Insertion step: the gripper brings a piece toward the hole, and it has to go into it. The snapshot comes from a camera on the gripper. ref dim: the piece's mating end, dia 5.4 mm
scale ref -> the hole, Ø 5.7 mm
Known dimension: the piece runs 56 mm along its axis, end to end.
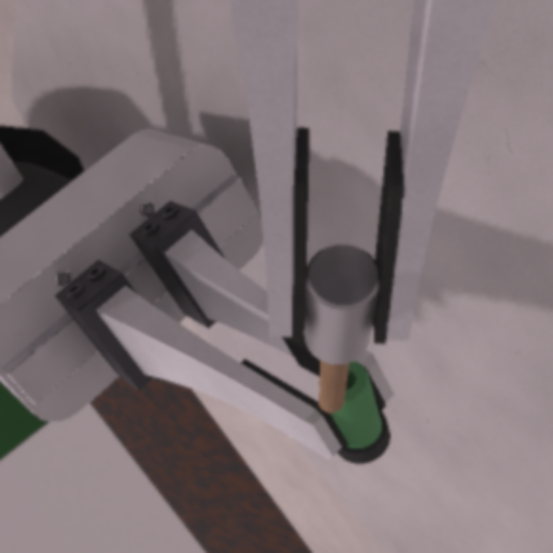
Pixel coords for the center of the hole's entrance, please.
x=343, y=379
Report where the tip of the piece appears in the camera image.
x=331, y=400
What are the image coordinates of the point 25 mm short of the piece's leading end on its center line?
x=335, y=354
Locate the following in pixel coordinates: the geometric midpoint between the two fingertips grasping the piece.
x=338, y=314
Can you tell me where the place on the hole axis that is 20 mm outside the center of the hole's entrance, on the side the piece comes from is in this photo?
x=326, y=327
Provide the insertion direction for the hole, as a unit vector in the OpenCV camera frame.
[0.19, 0.57, 0.80]
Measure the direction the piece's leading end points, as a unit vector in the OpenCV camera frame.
[-0.02, 0.42, 0.91]
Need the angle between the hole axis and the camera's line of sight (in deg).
33.3
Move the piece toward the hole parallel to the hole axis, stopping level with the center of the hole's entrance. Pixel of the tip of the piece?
x=333, y=405
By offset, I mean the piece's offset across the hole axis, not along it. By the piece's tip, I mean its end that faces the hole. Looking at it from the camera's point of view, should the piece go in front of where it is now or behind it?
behind
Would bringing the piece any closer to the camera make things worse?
Yes
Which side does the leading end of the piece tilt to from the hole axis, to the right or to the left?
Left
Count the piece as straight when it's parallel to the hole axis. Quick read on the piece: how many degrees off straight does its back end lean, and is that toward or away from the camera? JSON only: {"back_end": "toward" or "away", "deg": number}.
{"back_end": "toward", "deg": 13.5}
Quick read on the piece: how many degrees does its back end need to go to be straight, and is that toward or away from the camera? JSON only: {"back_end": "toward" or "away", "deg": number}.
{"back_end": "away", "deg": 13.5}
